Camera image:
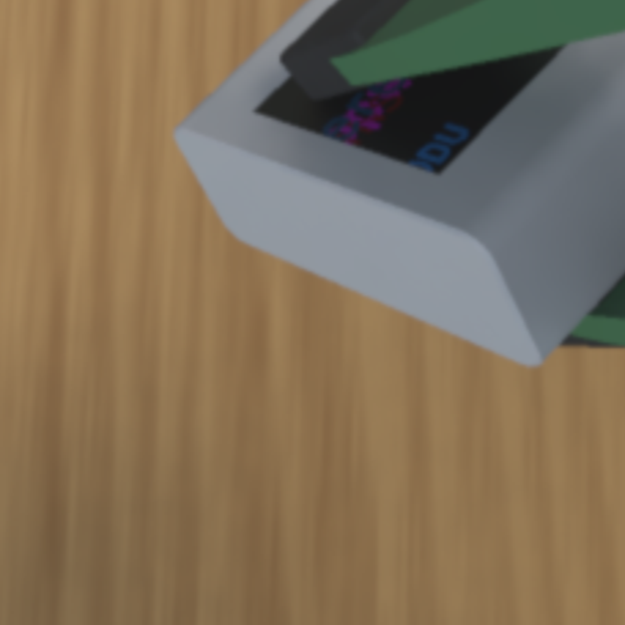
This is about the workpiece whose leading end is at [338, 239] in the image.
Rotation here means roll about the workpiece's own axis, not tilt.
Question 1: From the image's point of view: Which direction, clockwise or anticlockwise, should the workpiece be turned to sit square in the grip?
Anticlockwise
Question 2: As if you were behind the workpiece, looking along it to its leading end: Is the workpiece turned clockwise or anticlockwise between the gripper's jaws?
Anticlockwise
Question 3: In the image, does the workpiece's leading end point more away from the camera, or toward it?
Toward
